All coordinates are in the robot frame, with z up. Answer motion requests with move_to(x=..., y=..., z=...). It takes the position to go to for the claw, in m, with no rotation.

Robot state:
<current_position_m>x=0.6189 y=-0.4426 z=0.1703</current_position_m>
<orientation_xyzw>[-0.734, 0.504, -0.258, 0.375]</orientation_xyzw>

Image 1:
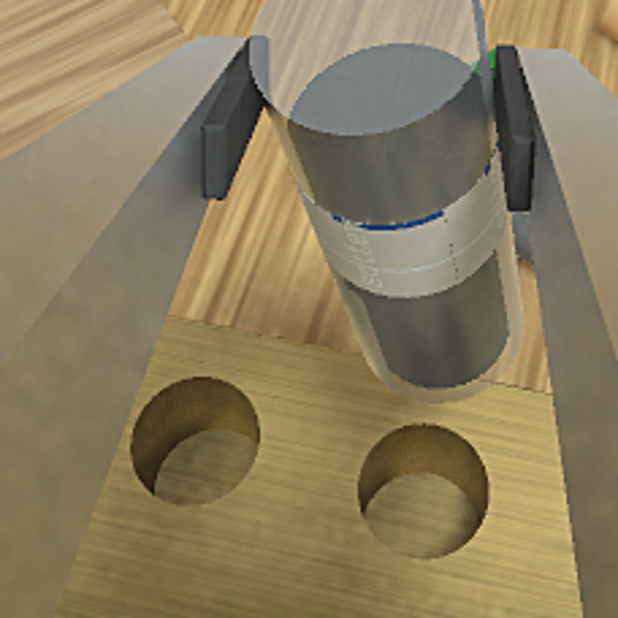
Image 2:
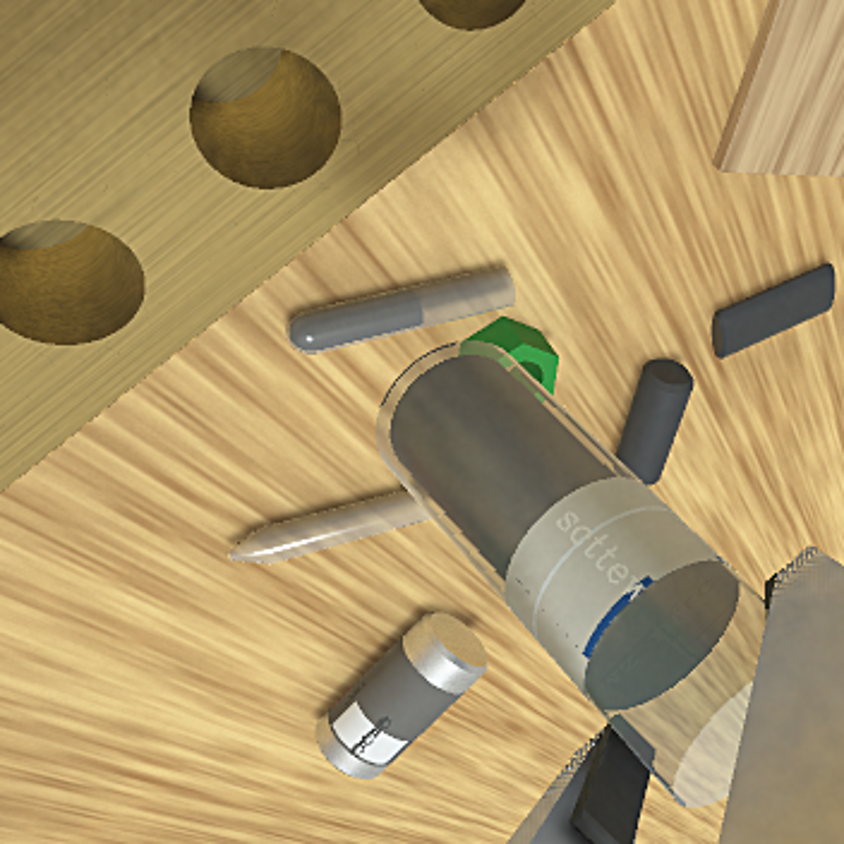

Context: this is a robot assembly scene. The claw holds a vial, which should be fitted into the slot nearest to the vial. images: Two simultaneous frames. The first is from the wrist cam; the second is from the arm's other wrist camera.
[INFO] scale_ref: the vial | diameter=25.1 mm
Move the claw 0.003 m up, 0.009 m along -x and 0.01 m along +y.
move_to(x=0.6099, y=-0.4326, z=0.1733)
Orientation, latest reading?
[-0.734, 0.504, -0.258, 0.375]
